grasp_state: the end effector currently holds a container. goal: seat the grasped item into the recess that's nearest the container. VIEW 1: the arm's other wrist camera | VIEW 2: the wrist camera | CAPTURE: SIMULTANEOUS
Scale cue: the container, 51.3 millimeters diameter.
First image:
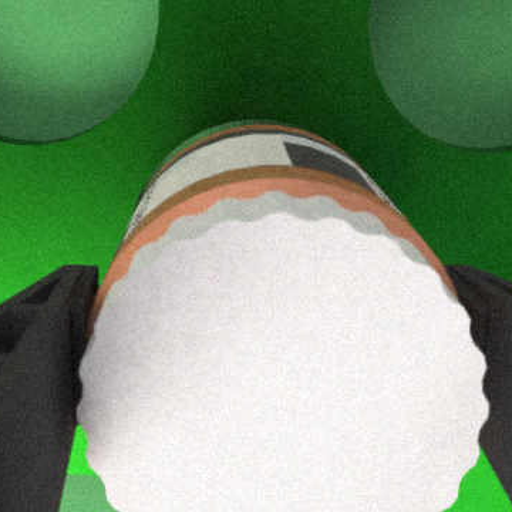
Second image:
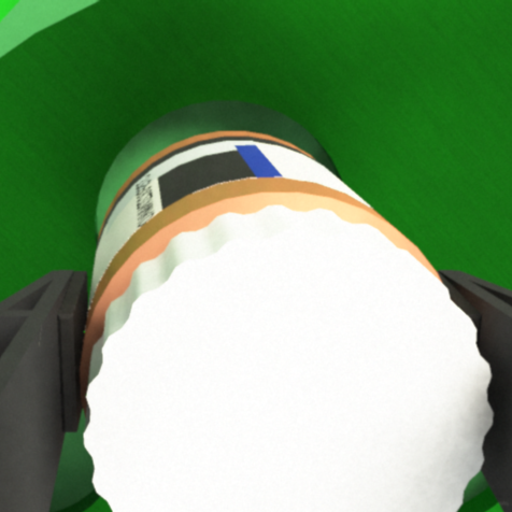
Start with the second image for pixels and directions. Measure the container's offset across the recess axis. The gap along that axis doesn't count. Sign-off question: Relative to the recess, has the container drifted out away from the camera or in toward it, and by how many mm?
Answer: Out away from the camera, 2.4 mm

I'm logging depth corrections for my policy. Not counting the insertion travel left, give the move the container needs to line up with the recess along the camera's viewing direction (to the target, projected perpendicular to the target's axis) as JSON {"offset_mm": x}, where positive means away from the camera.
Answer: {"offset_mm": -2.4}

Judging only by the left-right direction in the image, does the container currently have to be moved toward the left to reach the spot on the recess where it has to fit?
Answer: No

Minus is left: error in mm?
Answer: -0.7 mm

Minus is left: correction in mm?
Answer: 0.7 mm
